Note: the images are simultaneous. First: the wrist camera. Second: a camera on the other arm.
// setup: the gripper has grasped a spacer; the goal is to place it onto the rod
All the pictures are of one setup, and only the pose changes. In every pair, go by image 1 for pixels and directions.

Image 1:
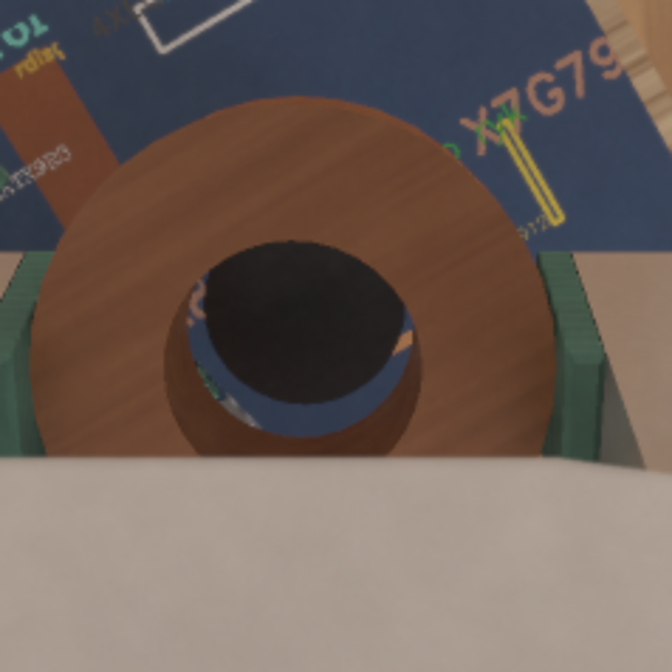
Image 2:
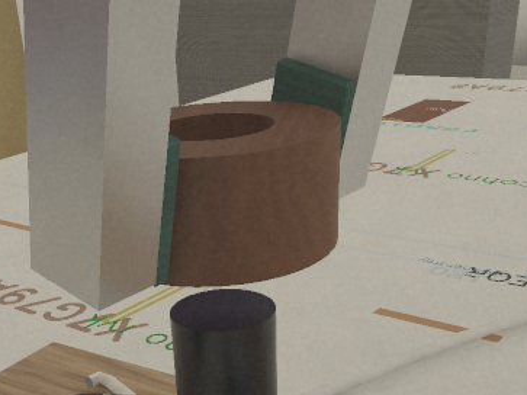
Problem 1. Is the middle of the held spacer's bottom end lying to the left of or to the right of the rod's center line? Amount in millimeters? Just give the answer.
0.0 mm

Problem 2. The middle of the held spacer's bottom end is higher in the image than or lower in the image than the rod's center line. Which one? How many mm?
0.0 mm

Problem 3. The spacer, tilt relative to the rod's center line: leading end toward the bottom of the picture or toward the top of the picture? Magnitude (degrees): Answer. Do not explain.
0°

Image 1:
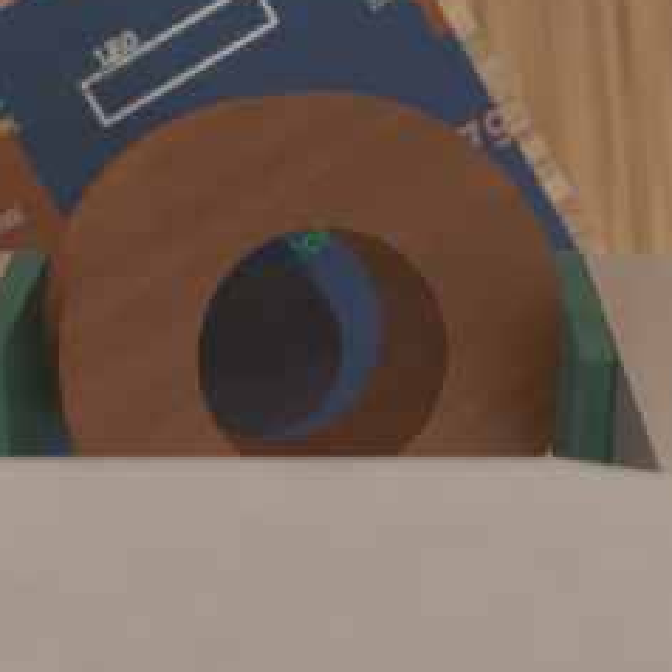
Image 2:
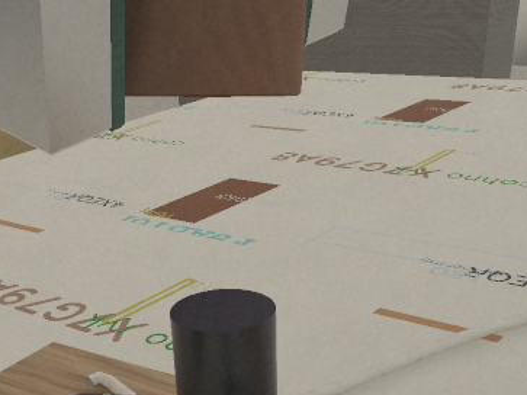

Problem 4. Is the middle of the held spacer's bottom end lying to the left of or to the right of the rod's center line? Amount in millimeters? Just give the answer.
0.2 mm right

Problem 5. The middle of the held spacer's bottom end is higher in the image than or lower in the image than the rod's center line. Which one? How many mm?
6.4 mm higher

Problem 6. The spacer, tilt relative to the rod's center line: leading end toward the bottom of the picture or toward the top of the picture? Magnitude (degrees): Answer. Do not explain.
2° down

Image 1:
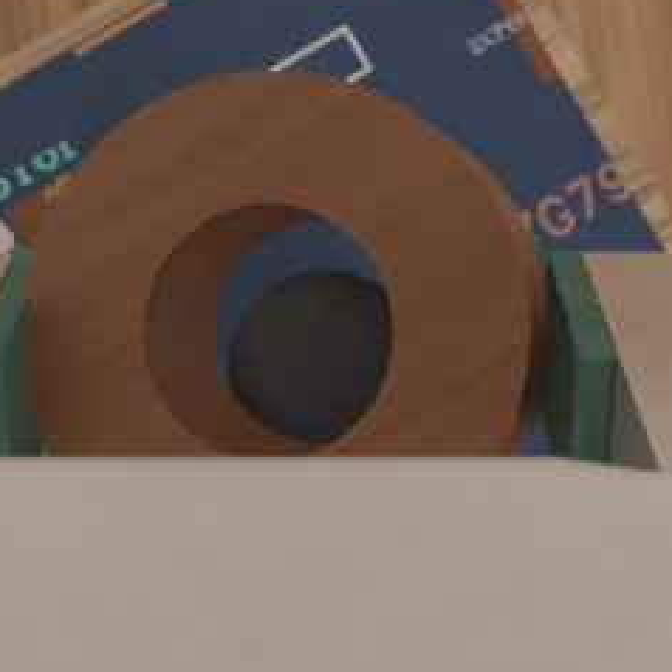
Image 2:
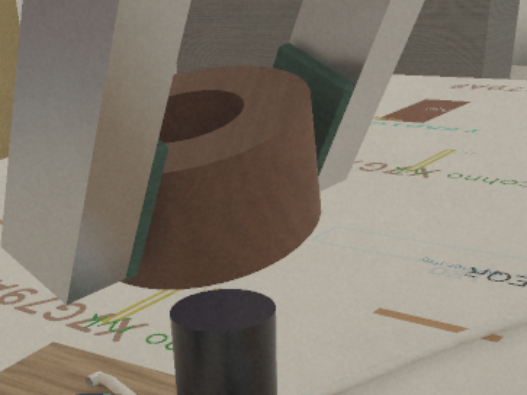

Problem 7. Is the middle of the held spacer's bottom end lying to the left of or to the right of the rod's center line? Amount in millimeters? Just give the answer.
0.1 mm left

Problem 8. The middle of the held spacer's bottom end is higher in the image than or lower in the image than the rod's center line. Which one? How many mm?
2.7 mm higher

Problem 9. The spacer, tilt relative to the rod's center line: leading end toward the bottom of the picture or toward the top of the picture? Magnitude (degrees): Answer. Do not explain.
1° up

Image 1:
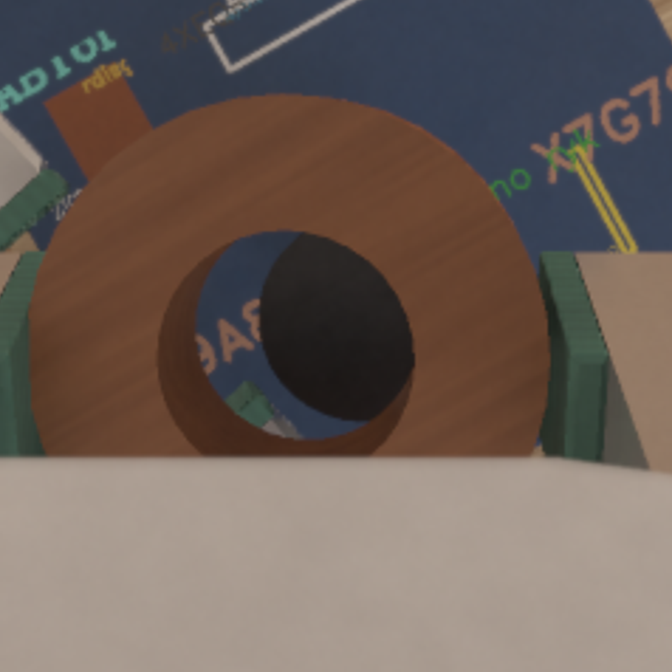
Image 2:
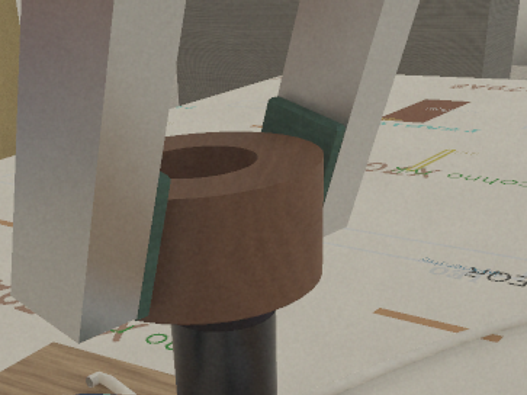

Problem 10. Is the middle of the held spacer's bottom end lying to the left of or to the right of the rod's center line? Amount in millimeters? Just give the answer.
3.7 mm left

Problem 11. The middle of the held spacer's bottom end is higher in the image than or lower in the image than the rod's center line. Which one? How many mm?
0.1 mm higher

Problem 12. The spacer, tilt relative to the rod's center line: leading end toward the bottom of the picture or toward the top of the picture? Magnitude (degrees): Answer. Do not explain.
0°

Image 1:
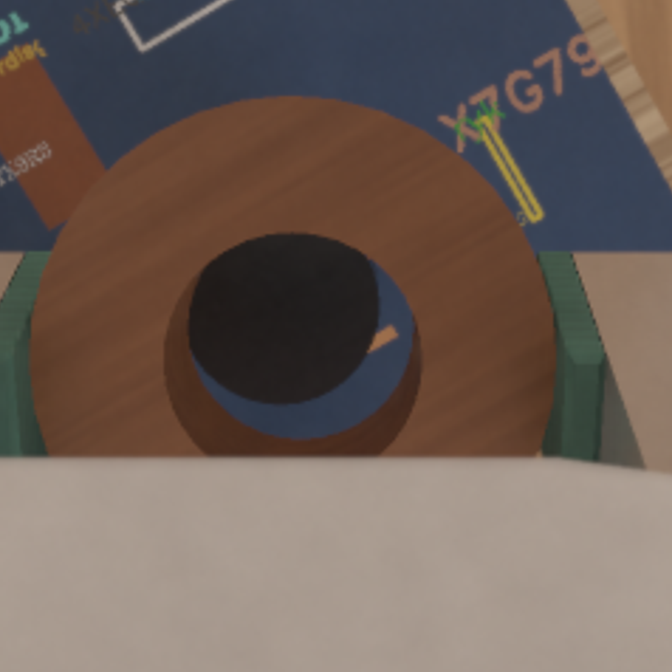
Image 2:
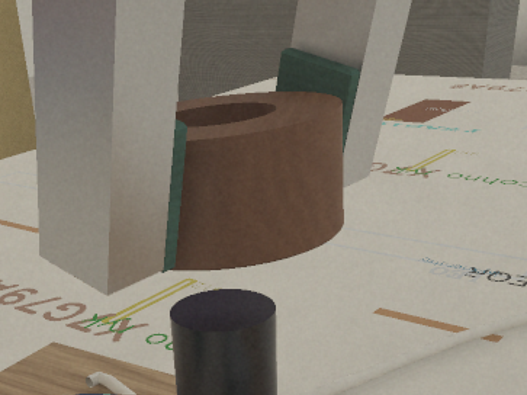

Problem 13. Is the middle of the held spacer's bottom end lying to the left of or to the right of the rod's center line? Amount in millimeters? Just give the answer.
2.0 mm right

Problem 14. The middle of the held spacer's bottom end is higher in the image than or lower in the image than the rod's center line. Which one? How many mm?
0.4 mm higher

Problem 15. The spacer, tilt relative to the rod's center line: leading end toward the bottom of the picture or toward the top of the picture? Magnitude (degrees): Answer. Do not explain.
3° down

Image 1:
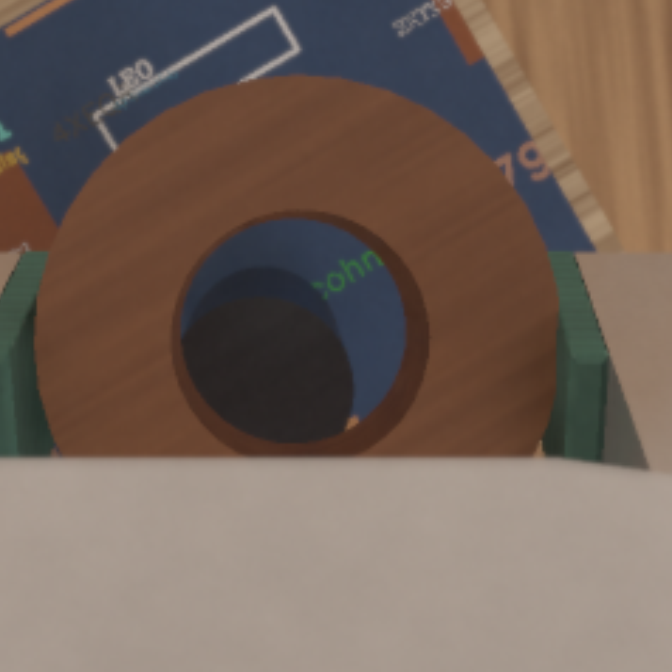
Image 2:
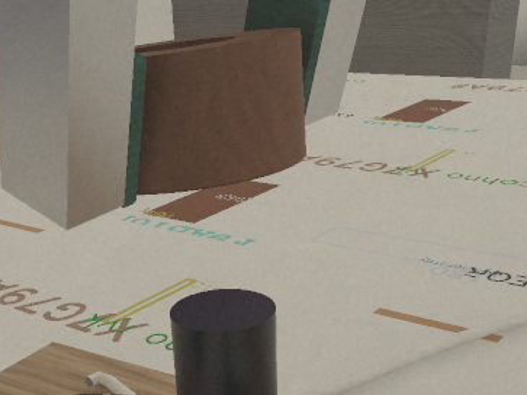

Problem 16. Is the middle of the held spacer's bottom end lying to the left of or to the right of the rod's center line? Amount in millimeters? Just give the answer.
2.7 mm right

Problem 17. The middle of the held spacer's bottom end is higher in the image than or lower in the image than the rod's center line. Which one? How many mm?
7.3 mm higher

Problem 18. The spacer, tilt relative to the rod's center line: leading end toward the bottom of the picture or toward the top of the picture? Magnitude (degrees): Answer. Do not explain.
4° down
